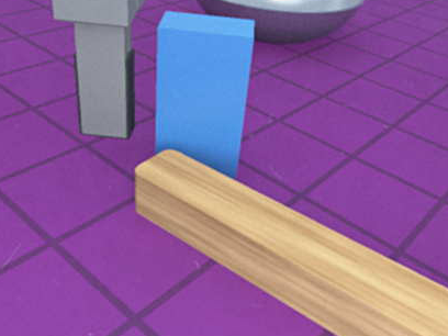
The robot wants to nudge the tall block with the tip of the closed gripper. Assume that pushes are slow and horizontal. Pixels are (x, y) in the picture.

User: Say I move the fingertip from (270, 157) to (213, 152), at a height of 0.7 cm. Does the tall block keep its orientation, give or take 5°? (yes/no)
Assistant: yes
